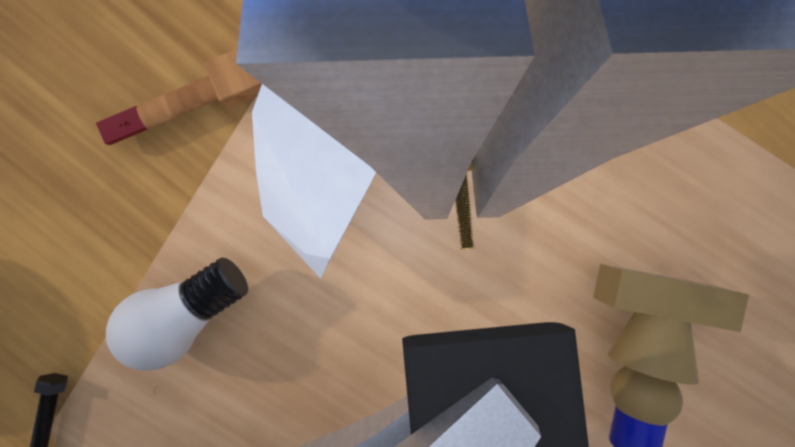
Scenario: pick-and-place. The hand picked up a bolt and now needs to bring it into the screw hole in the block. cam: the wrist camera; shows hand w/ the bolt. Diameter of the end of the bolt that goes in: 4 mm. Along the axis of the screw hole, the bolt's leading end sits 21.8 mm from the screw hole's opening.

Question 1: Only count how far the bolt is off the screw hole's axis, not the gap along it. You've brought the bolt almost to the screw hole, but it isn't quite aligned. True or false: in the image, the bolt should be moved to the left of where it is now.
False

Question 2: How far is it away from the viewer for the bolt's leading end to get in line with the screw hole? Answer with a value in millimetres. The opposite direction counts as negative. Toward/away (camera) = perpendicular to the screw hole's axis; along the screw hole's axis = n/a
4.7

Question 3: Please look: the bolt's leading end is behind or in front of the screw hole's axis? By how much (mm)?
in front, 4.7 mm

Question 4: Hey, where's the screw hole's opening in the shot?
(480, 334)

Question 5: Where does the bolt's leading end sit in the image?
(467, 249)

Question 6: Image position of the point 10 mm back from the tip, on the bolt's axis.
(463, 209)

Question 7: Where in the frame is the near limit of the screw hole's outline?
(481, 335)

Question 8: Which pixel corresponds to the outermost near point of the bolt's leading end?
(467, 249)

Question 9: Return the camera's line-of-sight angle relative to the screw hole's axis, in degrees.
79°

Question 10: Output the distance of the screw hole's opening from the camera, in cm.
12.0 cm

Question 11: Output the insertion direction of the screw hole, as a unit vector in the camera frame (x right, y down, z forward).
[0.09, 0.99, -0.07]

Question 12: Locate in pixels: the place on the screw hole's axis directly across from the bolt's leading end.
(471, 248)

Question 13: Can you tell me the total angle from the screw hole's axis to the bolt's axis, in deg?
0°
